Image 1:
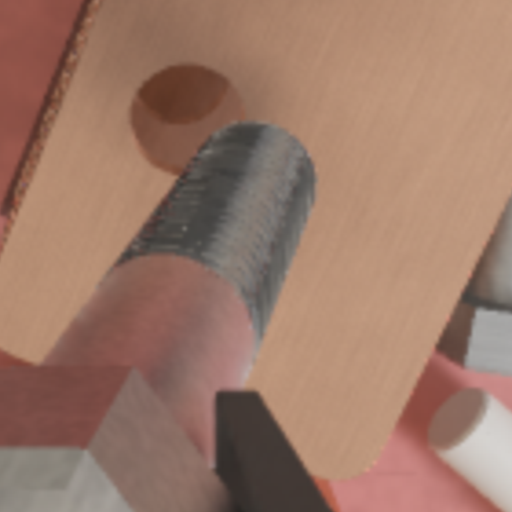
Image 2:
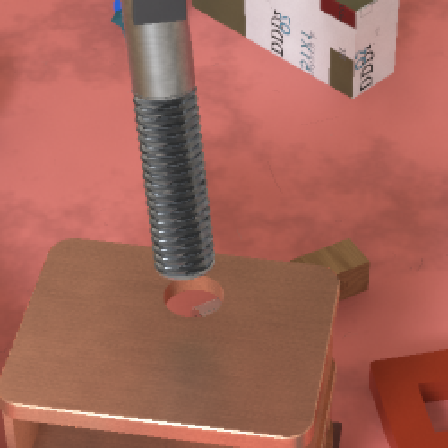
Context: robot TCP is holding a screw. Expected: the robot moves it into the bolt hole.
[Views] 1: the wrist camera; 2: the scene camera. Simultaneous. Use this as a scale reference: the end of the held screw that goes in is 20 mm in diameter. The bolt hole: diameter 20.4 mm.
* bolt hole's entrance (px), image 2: [193, 295]
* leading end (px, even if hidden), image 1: [254, 177]
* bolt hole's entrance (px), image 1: [186, 120]

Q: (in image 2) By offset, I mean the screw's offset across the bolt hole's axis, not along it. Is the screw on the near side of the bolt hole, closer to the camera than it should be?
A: Yes

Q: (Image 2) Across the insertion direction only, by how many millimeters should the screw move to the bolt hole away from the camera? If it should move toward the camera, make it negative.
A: +10.3 mm

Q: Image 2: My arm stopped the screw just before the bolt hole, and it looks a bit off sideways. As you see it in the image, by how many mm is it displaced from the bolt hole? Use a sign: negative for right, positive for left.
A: +2.3 mm
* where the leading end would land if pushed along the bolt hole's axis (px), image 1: [242, 142]

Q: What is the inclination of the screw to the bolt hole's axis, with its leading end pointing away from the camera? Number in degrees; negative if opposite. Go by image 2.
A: -13

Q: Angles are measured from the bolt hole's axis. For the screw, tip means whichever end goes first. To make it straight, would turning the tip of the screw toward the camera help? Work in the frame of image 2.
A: No

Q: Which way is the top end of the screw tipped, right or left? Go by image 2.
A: It's tipped left.

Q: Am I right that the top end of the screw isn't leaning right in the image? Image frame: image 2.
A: Yes
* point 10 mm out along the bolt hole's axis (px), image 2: [192, 274]
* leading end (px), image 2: [185, 266]
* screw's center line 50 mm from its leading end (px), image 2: [168, 124]
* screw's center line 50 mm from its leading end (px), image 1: [191, 293]
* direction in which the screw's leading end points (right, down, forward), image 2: [0.08, 0.88, 0.47]
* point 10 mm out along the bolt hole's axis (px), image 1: [189, 133]
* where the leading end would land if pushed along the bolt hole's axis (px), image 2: [187, 317]
